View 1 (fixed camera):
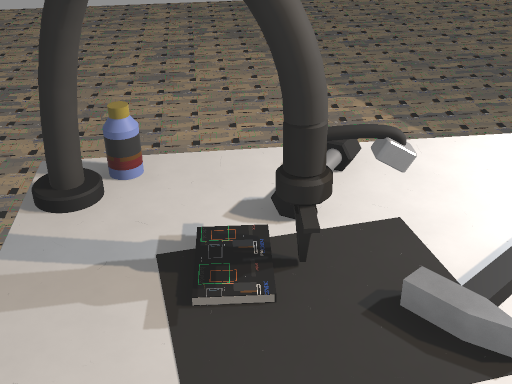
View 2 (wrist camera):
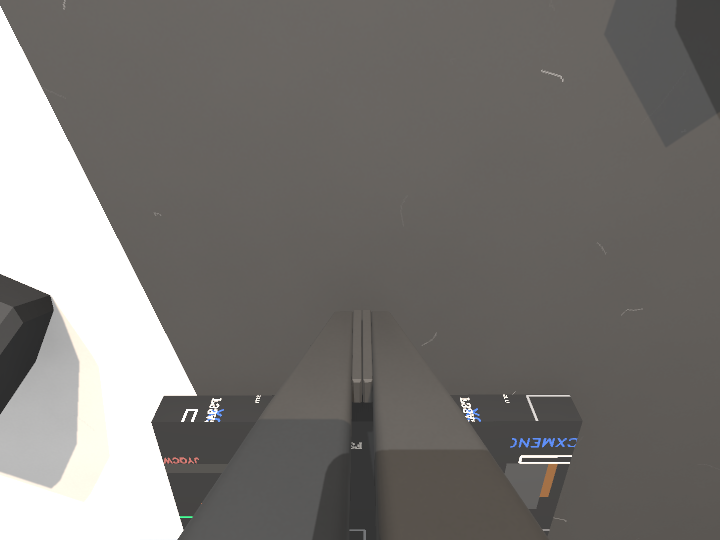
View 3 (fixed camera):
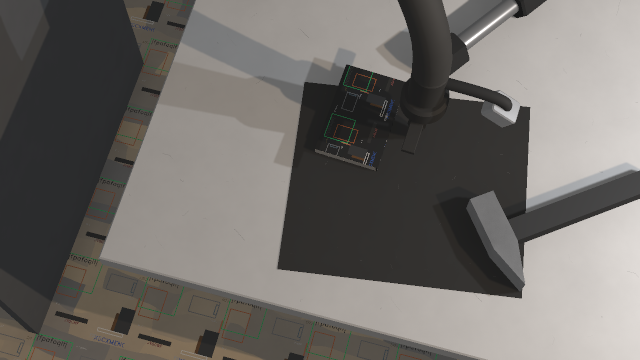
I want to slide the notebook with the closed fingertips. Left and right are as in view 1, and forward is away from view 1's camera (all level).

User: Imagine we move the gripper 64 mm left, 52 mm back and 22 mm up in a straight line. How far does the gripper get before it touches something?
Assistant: All the way
